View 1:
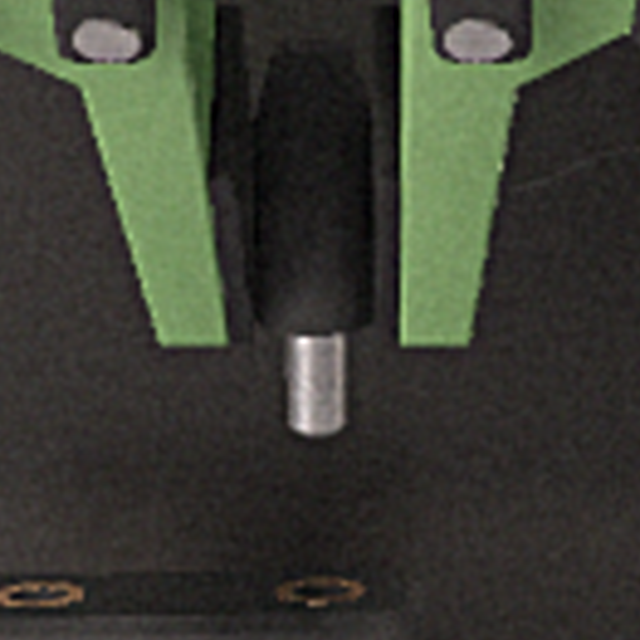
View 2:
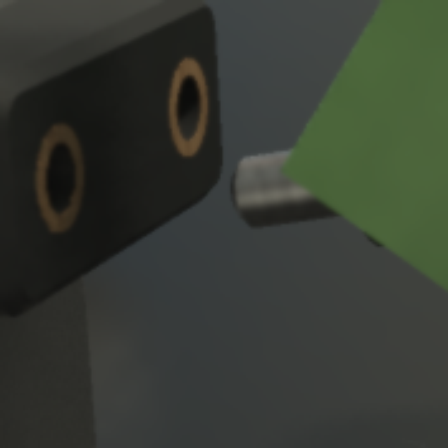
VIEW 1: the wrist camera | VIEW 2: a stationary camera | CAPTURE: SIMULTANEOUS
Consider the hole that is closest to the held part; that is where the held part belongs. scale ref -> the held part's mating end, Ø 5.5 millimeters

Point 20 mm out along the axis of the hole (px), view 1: (316, 383)
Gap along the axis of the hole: 15.4 mm
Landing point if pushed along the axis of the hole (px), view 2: (61, 190)
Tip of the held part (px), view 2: (241, 194)
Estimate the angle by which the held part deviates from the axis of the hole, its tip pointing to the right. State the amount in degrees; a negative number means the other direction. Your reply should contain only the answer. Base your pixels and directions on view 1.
-1
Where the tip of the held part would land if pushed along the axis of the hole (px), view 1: (320, 587)
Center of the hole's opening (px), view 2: (60, 178)
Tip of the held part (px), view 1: (316, 430)
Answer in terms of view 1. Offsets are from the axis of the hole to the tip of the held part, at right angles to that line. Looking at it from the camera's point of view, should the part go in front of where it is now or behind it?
front
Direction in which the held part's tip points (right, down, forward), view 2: [-0.85, 0.05, 0.52]
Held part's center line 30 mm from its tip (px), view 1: (313, 118)
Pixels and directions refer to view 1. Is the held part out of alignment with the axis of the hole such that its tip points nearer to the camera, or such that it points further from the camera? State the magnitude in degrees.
Further, 9°
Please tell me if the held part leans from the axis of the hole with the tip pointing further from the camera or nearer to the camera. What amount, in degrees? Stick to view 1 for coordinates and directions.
Further, 9°
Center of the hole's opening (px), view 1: (320, 590)
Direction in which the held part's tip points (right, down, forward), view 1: [0.00, 0.95, 0.31]
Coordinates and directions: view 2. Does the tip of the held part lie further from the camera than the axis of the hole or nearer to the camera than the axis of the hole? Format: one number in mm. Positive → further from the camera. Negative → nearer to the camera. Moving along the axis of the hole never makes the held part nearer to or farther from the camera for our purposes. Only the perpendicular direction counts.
0.3
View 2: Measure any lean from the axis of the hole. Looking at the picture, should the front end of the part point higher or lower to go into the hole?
higher
